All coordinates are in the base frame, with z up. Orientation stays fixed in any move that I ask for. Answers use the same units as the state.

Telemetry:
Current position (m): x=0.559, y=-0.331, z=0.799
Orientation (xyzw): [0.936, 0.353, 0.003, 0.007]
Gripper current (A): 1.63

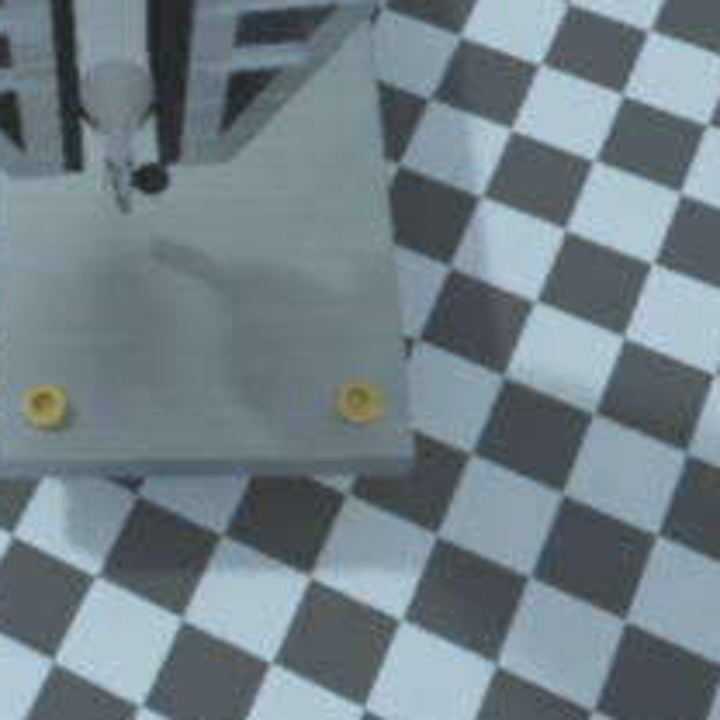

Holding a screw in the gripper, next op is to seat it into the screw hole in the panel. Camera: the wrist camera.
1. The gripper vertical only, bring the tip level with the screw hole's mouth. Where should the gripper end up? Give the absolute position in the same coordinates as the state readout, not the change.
x=0.559, y=-0.331, z=0.794
